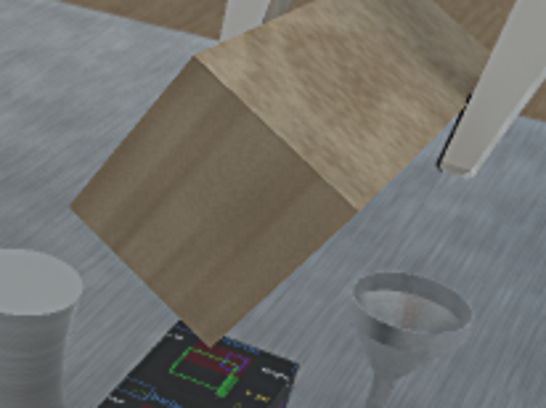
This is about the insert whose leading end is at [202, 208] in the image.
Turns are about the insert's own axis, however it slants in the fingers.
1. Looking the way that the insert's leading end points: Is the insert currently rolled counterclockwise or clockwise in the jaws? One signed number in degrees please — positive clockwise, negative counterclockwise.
-25
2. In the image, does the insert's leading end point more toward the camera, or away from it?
Toward
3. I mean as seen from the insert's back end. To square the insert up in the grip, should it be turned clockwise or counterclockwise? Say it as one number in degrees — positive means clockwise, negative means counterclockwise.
25
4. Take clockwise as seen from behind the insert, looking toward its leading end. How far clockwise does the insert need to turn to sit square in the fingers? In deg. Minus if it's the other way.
25
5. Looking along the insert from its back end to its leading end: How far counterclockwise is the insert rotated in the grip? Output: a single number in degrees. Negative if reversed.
25
